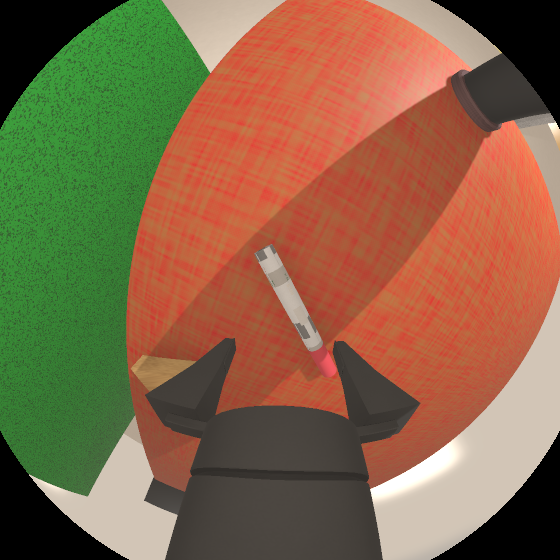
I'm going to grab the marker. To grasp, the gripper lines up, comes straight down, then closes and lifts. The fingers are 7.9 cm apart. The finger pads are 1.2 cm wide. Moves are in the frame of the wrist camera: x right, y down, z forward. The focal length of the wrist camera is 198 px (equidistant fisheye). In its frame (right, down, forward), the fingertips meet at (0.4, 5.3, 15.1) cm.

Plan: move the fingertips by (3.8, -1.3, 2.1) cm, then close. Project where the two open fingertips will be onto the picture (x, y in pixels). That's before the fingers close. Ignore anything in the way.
(282, 323) and (366, 322)

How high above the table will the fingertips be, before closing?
0.6 cm

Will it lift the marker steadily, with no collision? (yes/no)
yes
